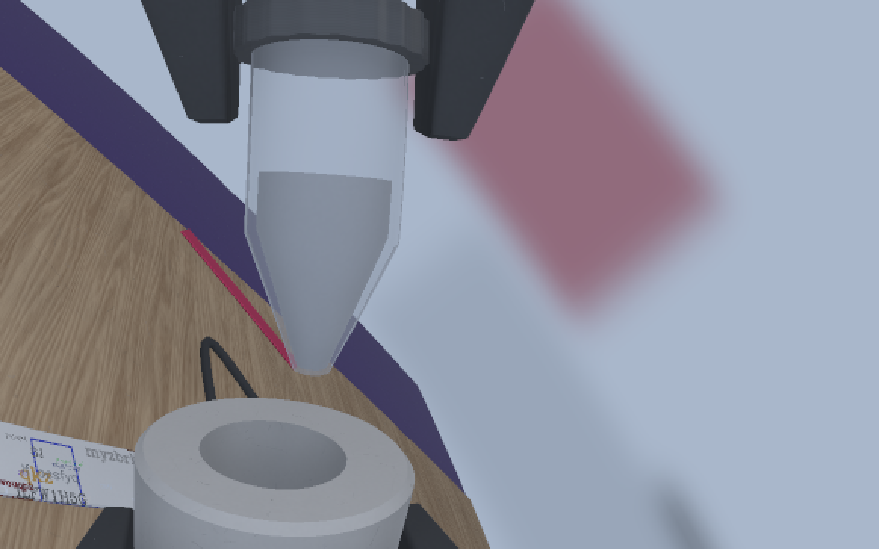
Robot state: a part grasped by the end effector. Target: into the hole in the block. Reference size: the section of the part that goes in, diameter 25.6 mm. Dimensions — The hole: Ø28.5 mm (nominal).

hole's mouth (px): (273, 451)
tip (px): (311, 369)
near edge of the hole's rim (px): (266, 488)
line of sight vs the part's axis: 71 degrees
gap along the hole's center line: 18.4 mm
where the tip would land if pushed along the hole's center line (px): (298, 463)
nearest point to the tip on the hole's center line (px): (283, 359)
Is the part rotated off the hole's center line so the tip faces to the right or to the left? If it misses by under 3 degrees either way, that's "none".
none
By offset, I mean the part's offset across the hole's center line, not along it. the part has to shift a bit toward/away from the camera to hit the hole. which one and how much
away, 3.7 mm
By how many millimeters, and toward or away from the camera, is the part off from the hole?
3.7 mm toward the camera.
